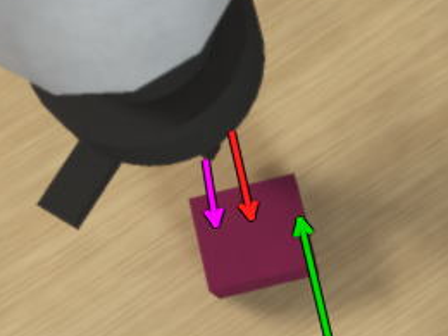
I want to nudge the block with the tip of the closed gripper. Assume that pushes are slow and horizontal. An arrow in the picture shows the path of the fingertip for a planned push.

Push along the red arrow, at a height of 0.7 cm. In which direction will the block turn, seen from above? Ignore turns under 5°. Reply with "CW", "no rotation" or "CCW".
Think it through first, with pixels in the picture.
The push goes from (231, 132) to (251, 217).
In the picture, it goes mostly down.
The center of mass is at (255, 237). Projected to the push's height, it's at (258, 241).
The push's line passes through the center of mass.
Pushing down, through the center of mass, slides it with almost no turn.
Answer: no rotation
